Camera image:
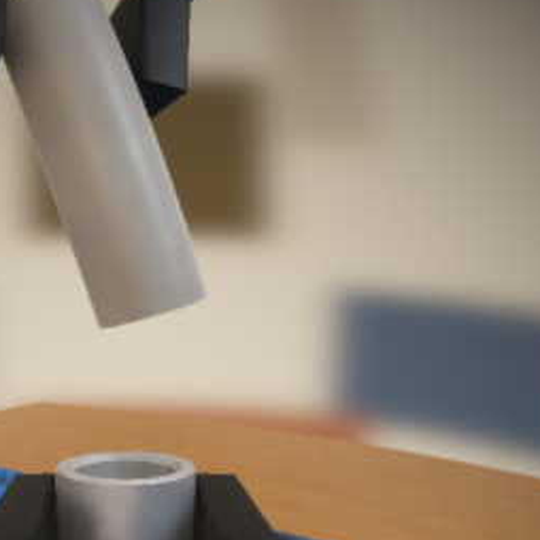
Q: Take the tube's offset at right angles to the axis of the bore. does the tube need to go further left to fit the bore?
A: yes

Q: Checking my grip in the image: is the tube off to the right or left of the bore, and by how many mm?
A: Right, 5.5 mm

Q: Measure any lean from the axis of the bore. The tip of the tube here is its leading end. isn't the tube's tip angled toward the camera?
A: no

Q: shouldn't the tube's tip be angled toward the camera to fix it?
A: yes

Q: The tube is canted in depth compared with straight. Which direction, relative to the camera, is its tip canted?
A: Away from the camera

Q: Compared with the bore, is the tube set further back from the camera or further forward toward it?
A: Further forward

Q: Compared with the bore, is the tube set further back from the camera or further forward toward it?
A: Further forward

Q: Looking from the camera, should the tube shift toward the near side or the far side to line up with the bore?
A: Far side

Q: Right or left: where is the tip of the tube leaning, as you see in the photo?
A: right
